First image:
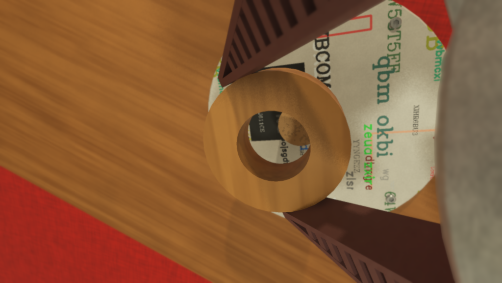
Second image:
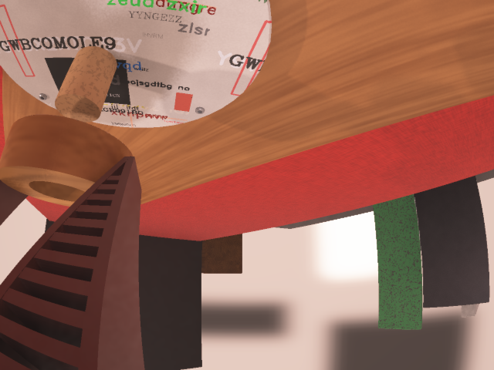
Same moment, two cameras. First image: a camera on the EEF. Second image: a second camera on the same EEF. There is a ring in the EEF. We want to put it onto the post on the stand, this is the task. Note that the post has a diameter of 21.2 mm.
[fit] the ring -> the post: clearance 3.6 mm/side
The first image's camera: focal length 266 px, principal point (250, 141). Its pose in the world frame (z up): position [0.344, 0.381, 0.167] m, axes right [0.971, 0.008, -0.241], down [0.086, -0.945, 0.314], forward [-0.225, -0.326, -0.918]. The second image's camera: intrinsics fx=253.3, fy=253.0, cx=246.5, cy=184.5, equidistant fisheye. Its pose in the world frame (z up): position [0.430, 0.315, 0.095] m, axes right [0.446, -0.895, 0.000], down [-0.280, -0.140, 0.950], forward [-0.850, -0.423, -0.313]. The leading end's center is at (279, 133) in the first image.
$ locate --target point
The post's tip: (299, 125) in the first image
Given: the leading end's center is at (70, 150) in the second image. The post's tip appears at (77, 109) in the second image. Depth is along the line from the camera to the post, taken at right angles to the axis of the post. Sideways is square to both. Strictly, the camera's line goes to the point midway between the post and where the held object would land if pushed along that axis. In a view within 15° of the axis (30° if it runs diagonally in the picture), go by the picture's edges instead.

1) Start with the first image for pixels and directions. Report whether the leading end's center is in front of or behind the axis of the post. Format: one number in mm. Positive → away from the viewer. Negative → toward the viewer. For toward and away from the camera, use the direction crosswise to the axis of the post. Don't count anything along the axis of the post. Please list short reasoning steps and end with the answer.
The first image: leading end at (279, 133), post at (299, 125)
The second image: leading end at (70, 150), post at (77, 109)
Let g be the gap along the axis, d the offset away from the first image's camera, and s the offset to the right in the first image
s ≈ -7.4 mm
In the first image it looks 5.9 mm out along the axis: 0.27 g + 0.96 d + 0.1 s = 5.9
In the second image it looks 17.0 mm out along the axis: 0.87 g - 0.01 d - 0.49 s = 17.0
Solving: g = 15.4 mm, d = 2.6 mm
Final answer: 2.6

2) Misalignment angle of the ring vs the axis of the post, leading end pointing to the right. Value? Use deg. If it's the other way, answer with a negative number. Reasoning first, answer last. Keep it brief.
Leading end at (279, 133)
10 mm back along its center line: (275, 140)
If it were straight, that would be at (275, 140)
The difference has a component of 0.0 px to the left
At about 2.46 px/mm, that's 0.0 / 2.46 = 0.0 mm
Its tail end leans asin(0.0 / 10) = 0° that way
Final answer: 0

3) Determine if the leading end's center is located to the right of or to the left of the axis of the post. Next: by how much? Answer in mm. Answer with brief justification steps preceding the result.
Leading end at (279, 133), post at (299, 125)
Gap along the axis ≈ 15.3 mm
Pushed straight on, it lands at (283, 124)
Its miss has a component of 15.2 px to the left
Scale that way ≈ 2.05 px/mm
Offset = 15.2 / 2.05 = 7.4 mm
Final answer: Left, 7.4 mm
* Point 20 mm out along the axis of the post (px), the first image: (296, 137)
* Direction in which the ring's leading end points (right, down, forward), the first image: [0.24, -0.31, 0.92]
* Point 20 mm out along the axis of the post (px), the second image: (63, 153)
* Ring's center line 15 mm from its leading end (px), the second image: (62, 185)
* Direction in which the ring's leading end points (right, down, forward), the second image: [0.00, -0.95, 0.31]
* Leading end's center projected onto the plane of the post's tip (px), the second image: (80, 118)

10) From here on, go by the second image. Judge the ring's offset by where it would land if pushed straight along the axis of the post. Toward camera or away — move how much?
7.4 mm toward the camera.

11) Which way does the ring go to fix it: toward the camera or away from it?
Toward the camera, 7.4 mm.

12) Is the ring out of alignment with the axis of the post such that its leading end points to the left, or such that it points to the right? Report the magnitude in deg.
0°
